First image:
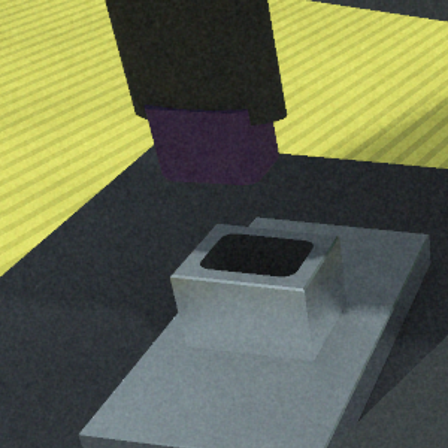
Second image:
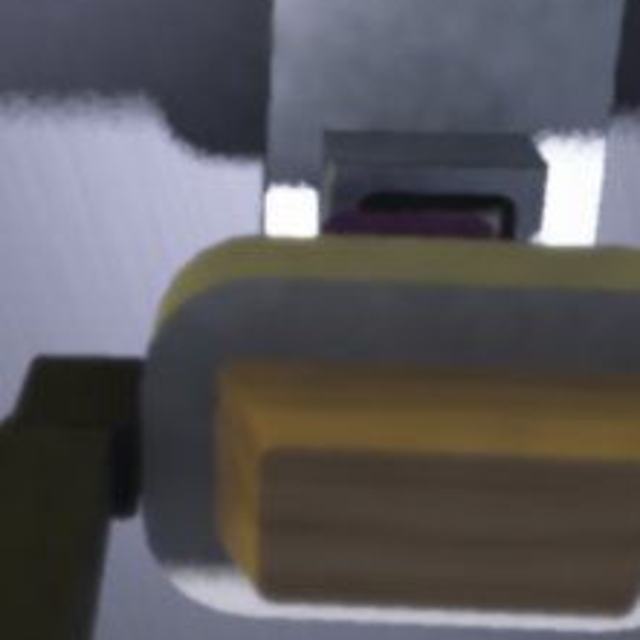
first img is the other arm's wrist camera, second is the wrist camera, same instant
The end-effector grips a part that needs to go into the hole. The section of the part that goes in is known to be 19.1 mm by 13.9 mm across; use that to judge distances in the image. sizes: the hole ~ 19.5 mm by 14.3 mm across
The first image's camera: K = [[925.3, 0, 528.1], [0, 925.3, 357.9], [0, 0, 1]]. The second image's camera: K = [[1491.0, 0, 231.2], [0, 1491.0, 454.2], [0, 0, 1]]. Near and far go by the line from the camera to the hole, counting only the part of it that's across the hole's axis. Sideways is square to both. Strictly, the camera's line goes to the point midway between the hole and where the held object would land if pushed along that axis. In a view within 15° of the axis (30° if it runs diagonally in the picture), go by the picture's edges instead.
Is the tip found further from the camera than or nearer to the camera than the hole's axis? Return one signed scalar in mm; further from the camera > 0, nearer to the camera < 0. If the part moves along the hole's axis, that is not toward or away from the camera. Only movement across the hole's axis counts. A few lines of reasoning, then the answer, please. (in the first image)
The first image: tip at (222, 168), hole at (257, 254)
The second image: tip at (404, 272), hole at (434, 249)
Let g be the gap along the axis, d the offset away from the first image's camera, and s the offset to the right in the first image
s ≈ -3.7 mm
In the first image it looks 16.8 mm out along the axis: 0.87 g + 0.49 d + 0.01 s = 16.8
In the second image it looks 1.1 mm out along the axis: 0.32 g - 0.95 d - 0.05 s = 1.1
Solving: g = 16.7 mm, d = 4.7 mm
Answer: +4.7

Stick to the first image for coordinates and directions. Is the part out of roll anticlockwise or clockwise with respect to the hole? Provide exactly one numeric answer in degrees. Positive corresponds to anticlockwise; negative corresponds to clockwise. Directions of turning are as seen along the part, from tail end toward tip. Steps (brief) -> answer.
Across its tip, its midline runs from (177, 165) to (268, 170)
Matched to the hole, that would run from (177, 165) to (268, 170)
So it's rolled about 0°
Answer: 0

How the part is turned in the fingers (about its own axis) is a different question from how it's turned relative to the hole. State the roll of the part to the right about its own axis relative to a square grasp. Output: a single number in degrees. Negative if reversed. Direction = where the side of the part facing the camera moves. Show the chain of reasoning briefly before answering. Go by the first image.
Across its tip, its midline runs from (177, 165) to (268, 170)
Square in the fingers, that would run from (177, 165) to (268, 170)
So it's rolled about 0°
Answer: 0

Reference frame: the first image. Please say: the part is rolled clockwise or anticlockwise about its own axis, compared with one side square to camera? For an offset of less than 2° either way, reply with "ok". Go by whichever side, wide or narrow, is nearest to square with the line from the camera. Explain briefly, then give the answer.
Across its tip, its midline runs from (177, 165) to (268, 170)
Square to the camera, that would run from (172, 175) to (271, 161)
So it's rolled about 28° clockwise
Answer: clockwise

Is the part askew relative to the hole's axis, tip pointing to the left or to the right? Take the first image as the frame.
right

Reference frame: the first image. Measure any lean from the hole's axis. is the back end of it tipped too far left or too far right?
left

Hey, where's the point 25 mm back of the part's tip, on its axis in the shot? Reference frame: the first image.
(193, 34)

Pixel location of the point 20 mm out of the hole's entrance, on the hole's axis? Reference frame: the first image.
(242, 160)

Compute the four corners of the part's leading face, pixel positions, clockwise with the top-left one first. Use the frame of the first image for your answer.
(161, 180), (192, 151), (280, 156), (254, 185)

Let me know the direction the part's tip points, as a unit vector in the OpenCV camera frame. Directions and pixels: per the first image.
[0.01, 0.81, 0.59]

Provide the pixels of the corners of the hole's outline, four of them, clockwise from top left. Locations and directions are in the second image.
(357, 190), (519, 194), (507, 306), (351, 303)

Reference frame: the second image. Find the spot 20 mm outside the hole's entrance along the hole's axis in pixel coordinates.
(454, 304)

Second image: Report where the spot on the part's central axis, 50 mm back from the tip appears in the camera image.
(438, 463)

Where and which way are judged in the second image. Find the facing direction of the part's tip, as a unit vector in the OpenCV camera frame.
[0.05, -0.42, 0.91]

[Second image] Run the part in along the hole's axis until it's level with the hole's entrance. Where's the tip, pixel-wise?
(391, 228)

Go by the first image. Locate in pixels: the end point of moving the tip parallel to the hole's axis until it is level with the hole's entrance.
(236, 245)
